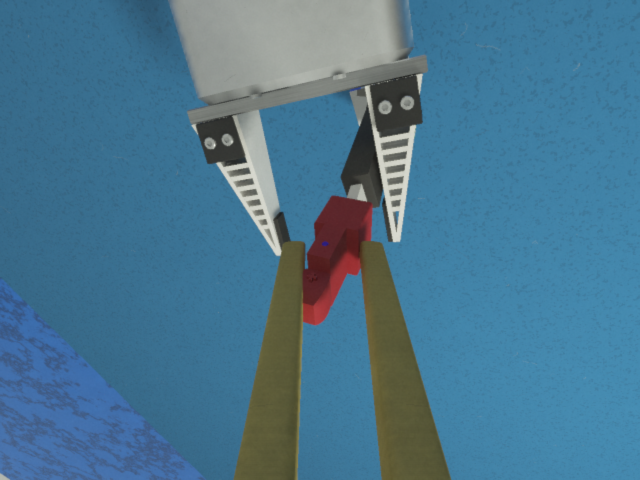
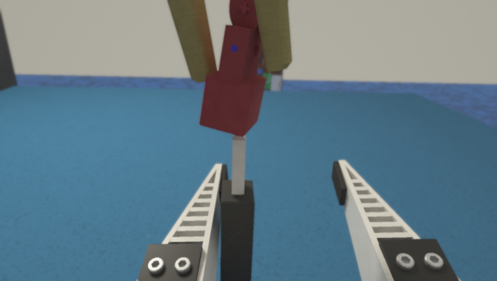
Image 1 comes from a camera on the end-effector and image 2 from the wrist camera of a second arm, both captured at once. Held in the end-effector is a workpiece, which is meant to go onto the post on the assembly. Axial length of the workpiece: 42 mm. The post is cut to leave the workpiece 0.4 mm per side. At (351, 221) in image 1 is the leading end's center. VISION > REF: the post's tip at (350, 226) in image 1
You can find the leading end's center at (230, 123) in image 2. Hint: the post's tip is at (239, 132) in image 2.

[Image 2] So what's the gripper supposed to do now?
Swing the workpiece's back end 9° left, pivoting on its leading end. Roll it 17° counterclockwise, as seen from its back end. Shift the workpiece 3.0 mm right and 5.4 mm farther from the camera. Then guide it straight on.
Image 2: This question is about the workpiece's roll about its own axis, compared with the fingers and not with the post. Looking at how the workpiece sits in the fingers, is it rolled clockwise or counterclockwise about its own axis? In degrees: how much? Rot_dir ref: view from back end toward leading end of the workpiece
Counterclockwise, 3°
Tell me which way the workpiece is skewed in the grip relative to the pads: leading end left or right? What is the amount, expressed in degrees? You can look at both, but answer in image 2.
Left, 22°
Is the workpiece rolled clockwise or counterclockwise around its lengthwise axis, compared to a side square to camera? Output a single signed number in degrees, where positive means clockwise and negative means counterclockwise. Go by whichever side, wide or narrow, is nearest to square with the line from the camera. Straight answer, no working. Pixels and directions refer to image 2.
+15
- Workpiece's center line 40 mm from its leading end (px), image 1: (305, 307)
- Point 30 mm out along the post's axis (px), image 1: (333, 283)
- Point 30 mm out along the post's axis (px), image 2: (241, 41)
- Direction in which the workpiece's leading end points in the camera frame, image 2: [-0.19, 0.92, 0.35]
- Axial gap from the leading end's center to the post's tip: 5.1 mm
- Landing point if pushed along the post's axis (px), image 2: (229, 137)
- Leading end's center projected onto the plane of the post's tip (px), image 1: (354, 212)
